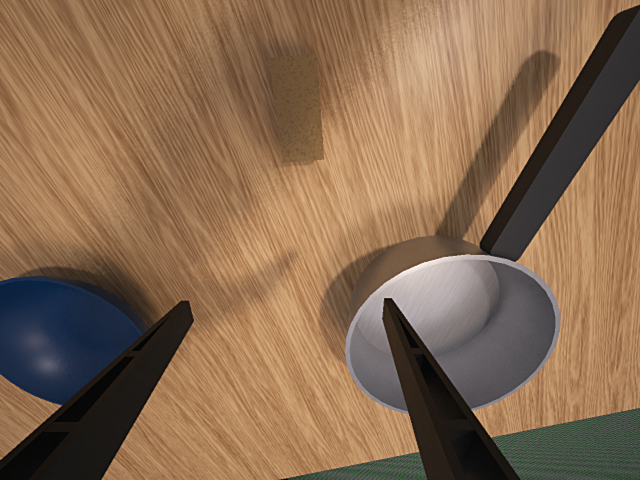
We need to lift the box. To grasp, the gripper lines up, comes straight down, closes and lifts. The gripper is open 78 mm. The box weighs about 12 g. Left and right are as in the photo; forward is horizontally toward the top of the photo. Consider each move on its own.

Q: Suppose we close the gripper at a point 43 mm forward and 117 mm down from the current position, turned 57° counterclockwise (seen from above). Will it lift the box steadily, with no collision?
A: No

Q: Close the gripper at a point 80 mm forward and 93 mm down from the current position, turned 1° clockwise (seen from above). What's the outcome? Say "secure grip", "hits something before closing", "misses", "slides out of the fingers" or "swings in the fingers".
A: misses

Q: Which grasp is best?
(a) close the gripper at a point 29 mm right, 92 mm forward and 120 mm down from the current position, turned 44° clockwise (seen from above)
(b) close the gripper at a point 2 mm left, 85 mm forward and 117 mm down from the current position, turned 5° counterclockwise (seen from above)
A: (b)

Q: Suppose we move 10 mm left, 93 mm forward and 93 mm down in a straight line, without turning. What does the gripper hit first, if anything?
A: Nothing

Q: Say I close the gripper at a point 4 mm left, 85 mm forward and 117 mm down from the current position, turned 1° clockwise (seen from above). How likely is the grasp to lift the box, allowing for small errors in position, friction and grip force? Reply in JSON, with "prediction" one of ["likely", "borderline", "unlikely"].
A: {"prediction": "likely"}

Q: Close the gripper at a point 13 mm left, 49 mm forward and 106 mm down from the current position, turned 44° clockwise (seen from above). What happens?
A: It slips out as the fingers close.

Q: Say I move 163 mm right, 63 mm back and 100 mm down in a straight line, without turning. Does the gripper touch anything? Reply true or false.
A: true

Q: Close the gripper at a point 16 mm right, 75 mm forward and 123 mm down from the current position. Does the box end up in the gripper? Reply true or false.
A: true

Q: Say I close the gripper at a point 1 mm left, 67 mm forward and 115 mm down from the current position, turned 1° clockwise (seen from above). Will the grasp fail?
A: No

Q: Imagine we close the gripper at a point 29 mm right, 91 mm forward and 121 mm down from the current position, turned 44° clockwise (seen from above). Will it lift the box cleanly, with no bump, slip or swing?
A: No.

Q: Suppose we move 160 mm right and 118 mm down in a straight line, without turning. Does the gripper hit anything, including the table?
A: Yes.

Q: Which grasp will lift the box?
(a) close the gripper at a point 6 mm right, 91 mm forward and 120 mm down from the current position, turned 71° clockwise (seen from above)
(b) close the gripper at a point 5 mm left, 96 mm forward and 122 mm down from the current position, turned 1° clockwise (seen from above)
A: (b)

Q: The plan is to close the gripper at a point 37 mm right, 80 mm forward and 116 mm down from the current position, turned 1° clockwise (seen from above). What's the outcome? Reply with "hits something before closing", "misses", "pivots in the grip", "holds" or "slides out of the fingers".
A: hits something before closing

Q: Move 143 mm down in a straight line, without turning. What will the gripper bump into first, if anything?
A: The table
